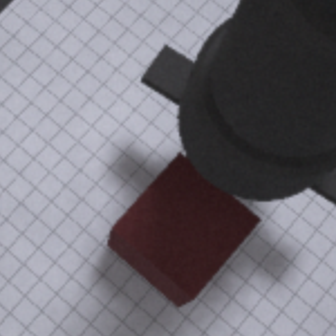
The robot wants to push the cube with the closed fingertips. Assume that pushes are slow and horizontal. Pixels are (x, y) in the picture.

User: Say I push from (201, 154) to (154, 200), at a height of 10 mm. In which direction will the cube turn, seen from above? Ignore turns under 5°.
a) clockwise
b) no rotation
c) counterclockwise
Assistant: c
